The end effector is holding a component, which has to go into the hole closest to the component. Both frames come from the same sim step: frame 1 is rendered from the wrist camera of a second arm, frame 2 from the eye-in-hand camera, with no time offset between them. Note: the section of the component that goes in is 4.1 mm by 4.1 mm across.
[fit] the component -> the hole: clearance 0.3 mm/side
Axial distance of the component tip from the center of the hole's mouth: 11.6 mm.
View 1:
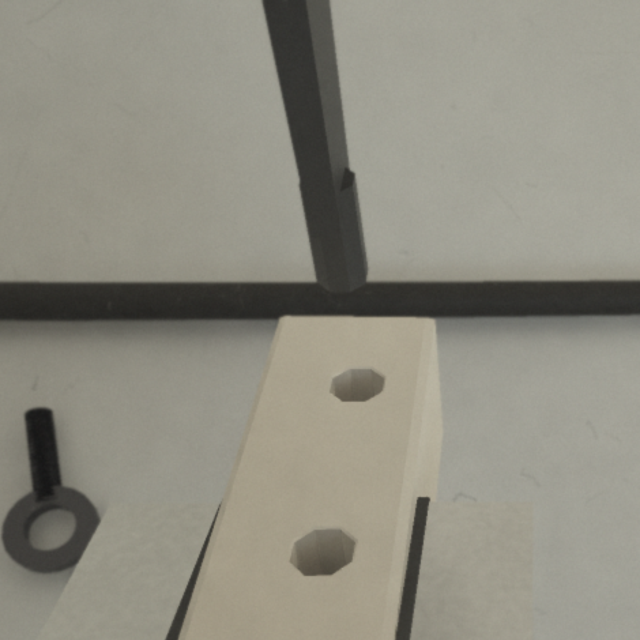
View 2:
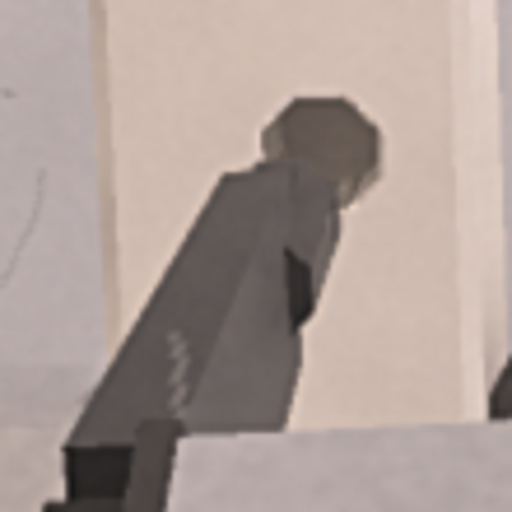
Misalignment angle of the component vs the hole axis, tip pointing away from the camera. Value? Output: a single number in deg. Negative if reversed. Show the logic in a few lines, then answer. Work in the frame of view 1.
If it were straight, the component would be seen about 56° from end-on
It's seen about 51° from end-on
Its tail end leans 56 - 51 = 5° towards the camera, so its tip points away from the camera
Answer: 5
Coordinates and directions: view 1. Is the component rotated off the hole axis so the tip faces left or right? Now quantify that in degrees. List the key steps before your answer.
Tip at x=343, y=277
20 mm back along its center line: x=307, y=58
If it were straight, that would be at x=311, y=47
The difference has a component of 5.4 px left
At about 14.4 px/mm, that's 5.4 / 14.4 = 0.4 mm
Its tail end leans asin(0.4 / 20) = 1° that way, so its tip points right
Answer: 1° right
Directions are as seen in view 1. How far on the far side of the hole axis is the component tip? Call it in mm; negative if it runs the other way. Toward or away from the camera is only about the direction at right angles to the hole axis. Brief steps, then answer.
View 1: tip at x=343, y=277, hole at x=357, y=383
View 2: tip at x=285, y=209, hole at x=320, y=154
Let g be the gap along the axis, d the offset away from view 1's camera, and s the offset to the right in view 1
s ≈ 0.0 mm
In view 1 it looks 9.1 mm out along the axis: 0.78 g + 0.63 d = 9.1
In view 2 it looks 2.4 mm out along the axis: 0.22 g - 0.71 d - 0.67 s = 2.4
Solving: g = 11.5 mm, d = 0.2 mm
Answer: 0.2
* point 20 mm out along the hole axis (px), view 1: x=330, y=190
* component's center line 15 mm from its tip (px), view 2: x=234, y=343
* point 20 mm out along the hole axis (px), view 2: x=257, y=264
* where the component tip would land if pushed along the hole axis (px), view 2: x=320, y=150
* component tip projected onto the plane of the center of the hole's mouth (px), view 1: x=357, y=382
